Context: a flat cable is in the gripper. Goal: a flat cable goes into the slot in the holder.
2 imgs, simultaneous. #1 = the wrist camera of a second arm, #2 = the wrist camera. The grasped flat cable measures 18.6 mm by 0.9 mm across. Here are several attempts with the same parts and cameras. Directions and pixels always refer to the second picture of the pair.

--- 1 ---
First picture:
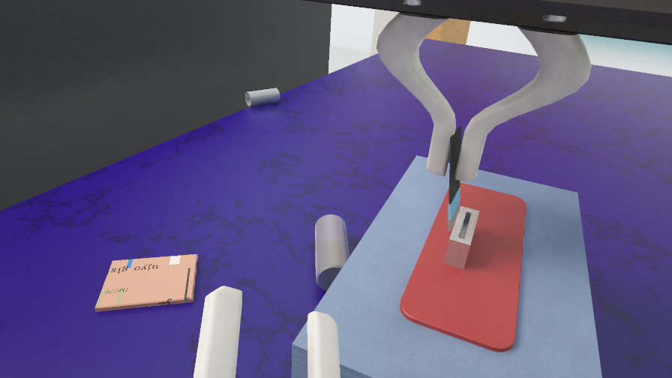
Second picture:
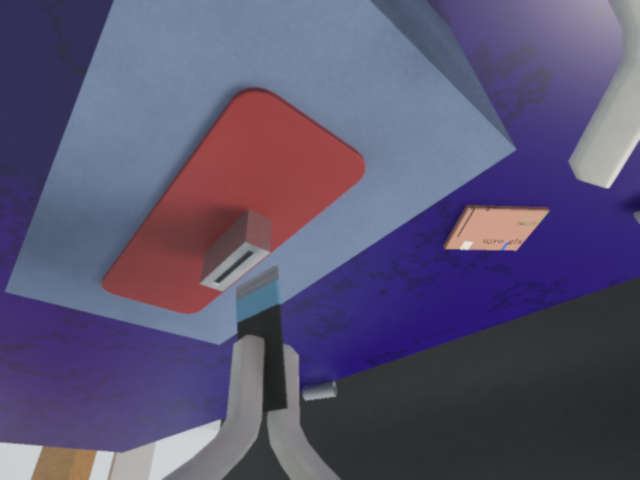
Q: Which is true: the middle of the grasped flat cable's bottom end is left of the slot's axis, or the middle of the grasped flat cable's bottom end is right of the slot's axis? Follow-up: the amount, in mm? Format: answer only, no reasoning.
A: right, 6.2 mm
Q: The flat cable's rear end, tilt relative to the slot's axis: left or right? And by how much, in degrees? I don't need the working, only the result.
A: right, 7 degrees
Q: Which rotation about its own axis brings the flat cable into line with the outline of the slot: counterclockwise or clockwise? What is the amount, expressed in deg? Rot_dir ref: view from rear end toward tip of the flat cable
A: counterclockwise, 1 degree
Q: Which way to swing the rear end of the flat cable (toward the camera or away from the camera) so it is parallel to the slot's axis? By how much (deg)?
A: toward, 11 degrees
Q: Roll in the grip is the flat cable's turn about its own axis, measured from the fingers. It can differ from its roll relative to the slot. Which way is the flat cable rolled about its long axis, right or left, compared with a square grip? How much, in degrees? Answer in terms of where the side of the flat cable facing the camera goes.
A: right, 2 degrees

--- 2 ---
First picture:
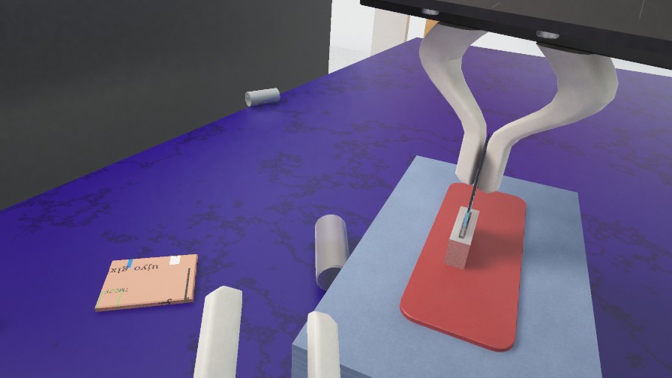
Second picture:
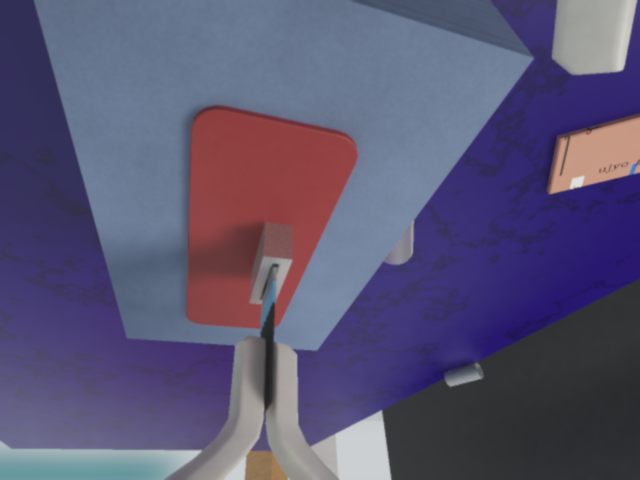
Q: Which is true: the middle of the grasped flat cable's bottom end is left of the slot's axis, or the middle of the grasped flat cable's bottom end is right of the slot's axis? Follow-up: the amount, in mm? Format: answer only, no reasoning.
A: left, 0.1 mm
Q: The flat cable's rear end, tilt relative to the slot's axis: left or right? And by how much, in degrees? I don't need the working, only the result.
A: 0 degrees
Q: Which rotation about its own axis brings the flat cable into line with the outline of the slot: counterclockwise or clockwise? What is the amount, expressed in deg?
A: 0 degrees
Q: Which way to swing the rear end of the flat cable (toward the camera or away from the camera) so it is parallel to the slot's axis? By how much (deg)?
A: 0 degrees
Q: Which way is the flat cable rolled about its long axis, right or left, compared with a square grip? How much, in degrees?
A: left, 24 degrees

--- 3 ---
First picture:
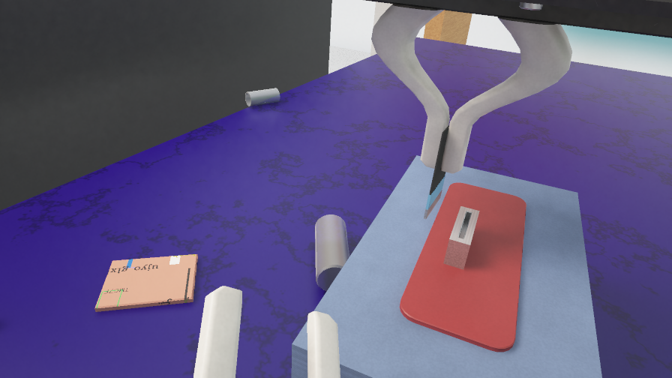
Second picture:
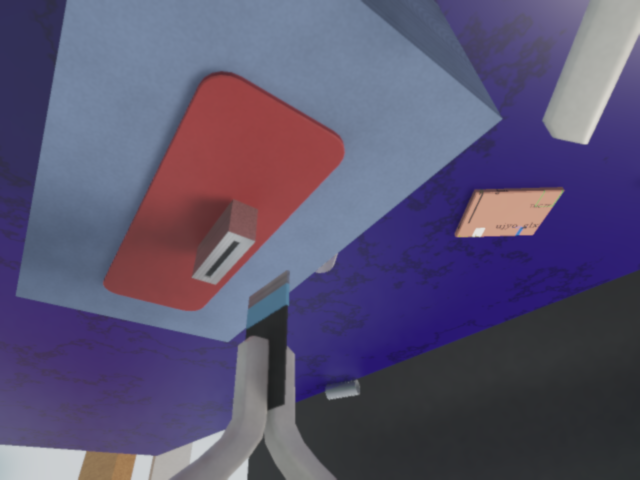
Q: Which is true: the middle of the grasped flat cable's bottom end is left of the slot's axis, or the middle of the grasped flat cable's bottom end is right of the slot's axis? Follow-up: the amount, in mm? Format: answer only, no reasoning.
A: right, 13.2 mm
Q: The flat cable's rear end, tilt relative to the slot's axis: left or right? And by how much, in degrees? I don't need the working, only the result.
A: left, 1 degree
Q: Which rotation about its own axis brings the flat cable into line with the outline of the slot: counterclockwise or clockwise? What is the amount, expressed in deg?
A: counterclockwise, 5 degrees
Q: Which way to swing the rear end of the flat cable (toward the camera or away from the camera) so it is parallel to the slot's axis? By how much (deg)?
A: toward, 1 degree
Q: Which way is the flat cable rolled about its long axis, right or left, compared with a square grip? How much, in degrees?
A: 0 degrees

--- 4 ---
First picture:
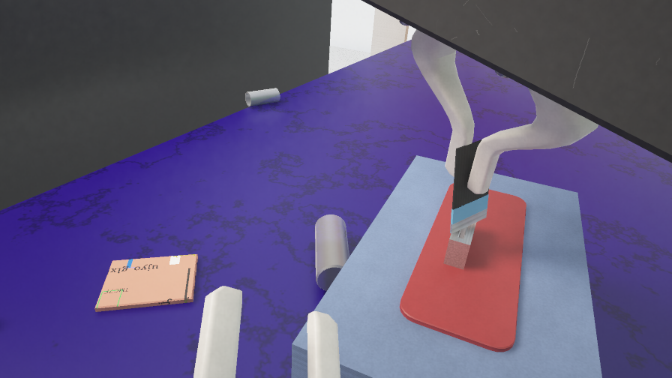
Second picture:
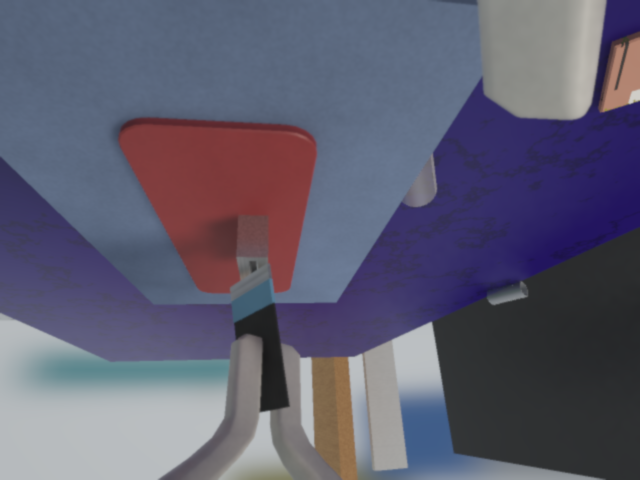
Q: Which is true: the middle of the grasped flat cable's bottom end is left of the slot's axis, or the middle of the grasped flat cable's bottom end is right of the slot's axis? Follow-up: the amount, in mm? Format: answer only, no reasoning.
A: left, 1.3 mm
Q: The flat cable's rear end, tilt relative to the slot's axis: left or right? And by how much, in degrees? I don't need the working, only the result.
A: right, 8 degrees
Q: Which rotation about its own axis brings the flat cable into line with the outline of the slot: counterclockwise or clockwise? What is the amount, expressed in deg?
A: counterclockwise, 33 degrees
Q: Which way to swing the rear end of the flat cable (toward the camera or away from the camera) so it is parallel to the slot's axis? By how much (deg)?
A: 0 degrees
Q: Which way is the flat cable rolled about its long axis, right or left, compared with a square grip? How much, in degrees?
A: 0 degrees

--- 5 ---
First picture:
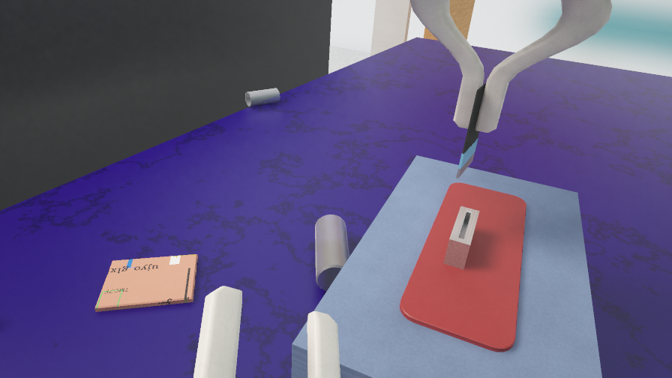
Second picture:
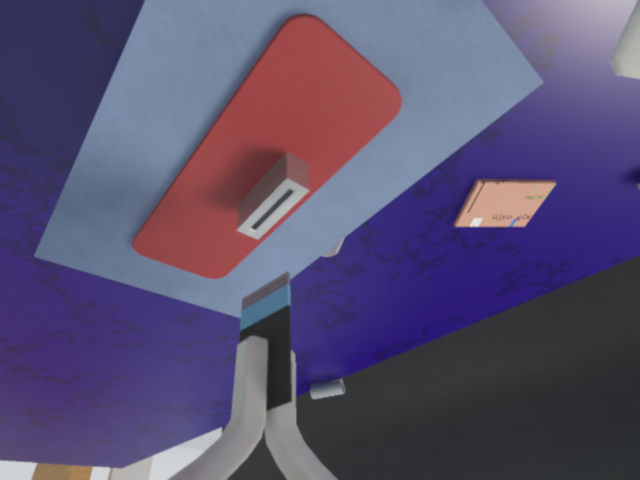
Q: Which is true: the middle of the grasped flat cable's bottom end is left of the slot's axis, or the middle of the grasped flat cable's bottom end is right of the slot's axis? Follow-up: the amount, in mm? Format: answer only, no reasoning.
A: left, 1.3 mm
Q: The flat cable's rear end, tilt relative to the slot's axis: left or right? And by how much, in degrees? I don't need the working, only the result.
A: 0 degrees
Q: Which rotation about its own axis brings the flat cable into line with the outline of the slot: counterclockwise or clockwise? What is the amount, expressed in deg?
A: counterclockwise, 8 degrees
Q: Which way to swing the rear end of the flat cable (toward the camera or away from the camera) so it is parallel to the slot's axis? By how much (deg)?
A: 0 degrees
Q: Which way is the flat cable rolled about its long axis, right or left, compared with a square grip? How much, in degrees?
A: right, 8 degrees

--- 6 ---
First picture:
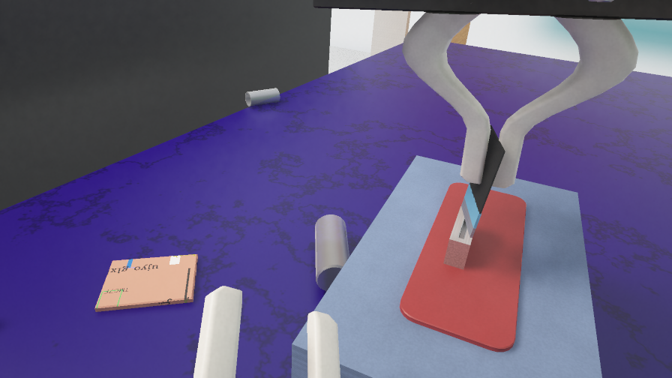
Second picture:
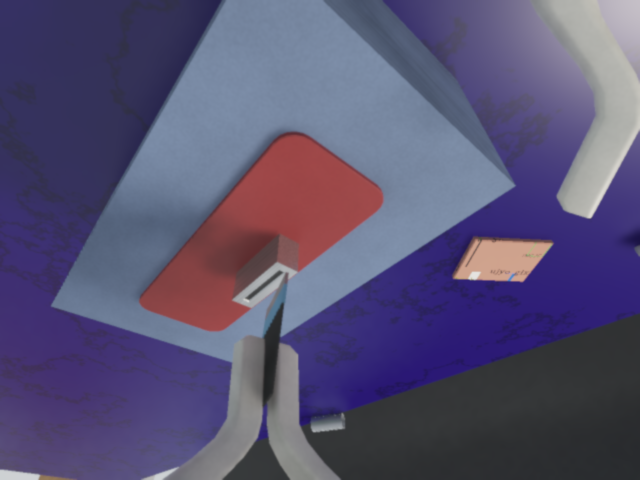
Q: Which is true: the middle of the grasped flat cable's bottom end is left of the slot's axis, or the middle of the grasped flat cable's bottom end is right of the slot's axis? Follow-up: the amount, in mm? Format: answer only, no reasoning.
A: right, 4.2 mm
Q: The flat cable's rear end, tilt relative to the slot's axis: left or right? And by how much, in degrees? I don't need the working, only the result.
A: left, 3 degrees
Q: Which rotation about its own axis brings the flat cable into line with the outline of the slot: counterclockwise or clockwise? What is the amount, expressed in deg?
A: clockwise, 19 degrees
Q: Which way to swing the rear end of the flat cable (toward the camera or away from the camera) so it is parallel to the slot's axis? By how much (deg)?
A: away, 4 degrees
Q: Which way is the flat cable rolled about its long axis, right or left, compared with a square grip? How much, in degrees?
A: left, 18 degrees
